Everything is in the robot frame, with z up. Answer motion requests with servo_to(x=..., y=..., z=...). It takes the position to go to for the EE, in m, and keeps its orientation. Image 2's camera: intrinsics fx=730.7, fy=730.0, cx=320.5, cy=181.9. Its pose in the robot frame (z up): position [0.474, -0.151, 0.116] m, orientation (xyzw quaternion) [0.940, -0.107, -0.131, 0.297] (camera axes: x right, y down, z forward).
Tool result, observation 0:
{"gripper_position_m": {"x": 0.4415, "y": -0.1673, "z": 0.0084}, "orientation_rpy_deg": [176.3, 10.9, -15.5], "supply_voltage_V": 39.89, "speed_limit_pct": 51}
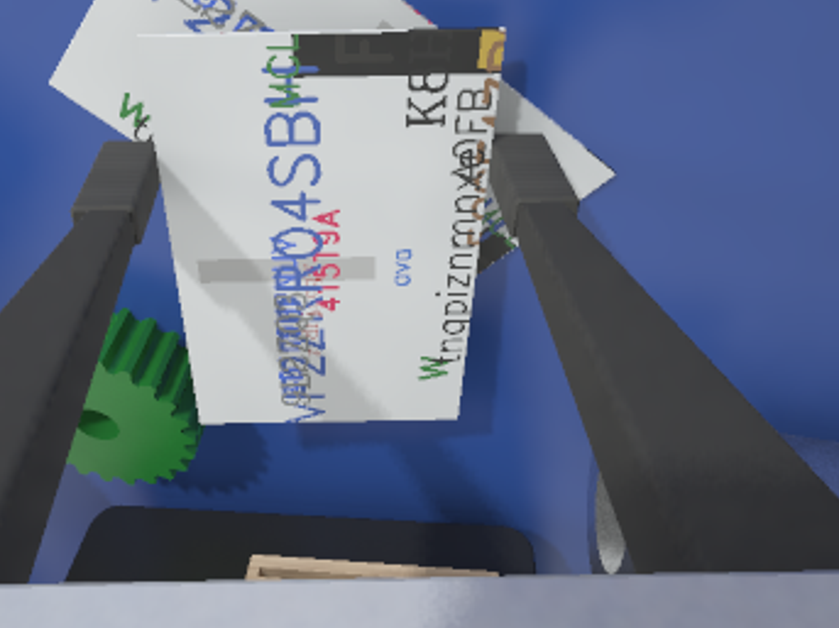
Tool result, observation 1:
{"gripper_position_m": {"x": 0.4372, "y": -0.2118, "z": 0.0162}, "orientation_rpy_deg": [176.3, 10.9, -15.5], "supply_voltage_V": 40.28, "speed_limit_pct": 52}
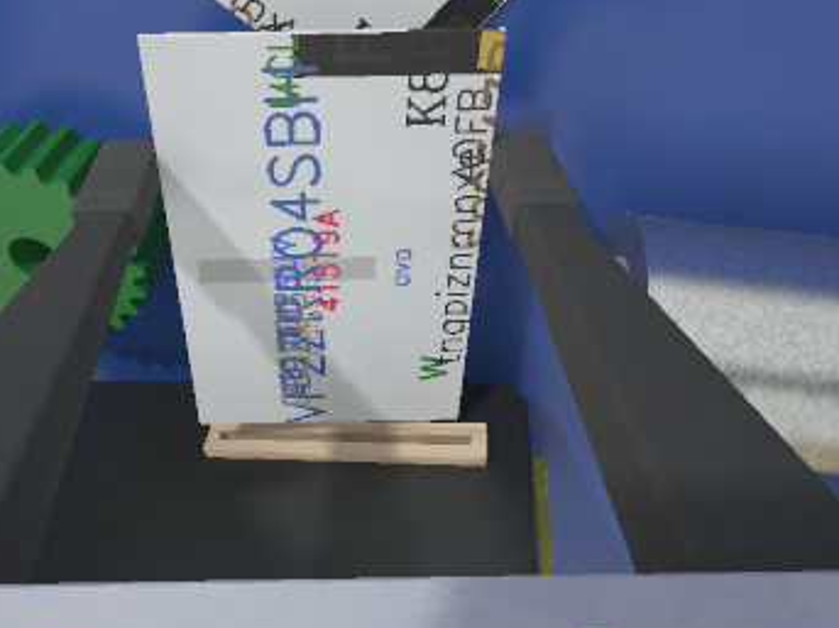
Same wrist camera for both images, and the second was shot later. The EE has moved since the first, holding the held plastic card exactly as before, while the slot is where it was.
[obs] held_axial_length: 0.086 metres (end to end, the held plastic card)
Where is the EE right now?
{"x": 0.4372, "y": -0.2118, "z": 0.0162}
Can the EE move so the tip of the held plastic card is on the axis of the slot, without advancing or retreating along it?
servo_to(x=0.4385, y=-0.2119, z=0.0163)
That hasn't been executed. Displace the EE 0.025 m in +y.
servo_to(x=0.4372, y=-0.1868, z=0.0162)
